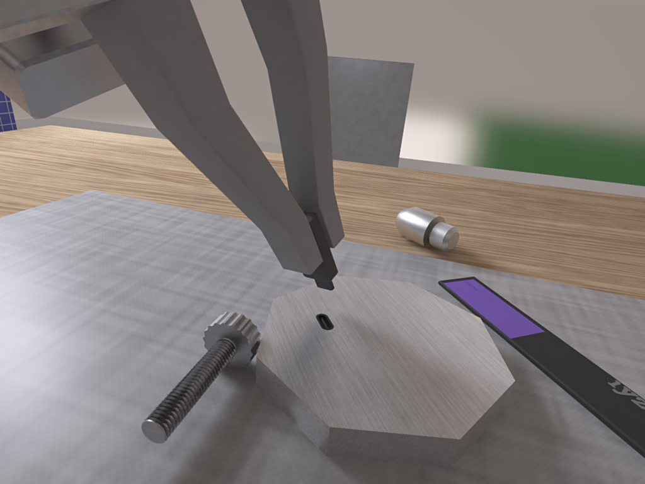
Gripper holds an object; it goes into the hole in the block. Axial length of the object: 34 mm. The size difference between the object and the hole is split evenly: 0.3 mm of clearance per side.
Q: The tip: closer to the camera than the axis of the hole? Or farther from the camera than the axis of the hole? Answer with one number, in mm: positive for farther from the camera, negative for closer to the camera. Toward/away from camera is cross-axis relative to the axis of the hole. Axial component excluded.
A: 11.1
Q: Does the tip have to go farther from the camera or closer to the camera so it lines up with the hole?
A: closer
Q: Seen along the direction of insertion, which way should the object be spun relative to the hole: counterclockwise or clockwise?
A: It should be spun clockwise.
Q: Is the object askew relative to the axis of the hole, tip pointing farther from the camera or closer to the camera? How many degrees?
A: farther, 12°
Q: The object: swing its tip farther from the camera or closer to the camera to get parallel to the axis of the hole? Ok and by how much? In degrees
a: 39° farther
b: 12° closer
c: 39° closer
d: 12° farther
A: b
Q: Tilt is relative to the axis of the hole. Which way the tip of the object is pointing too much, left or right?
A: It points too much to the right.
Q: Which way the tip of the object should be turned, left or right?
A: It should be turned to the left.
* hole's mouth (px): (324, 321)
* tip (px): (325, 287)
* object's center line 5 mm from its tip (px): (322, 278)
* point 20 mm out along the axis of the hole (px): (329, 275)
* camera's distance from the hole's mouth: 15.3 cm
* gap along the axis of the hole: 8.6 mm
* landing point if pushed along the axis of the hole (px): (324, 305)
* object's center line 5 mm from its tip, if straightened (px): (326, 276)
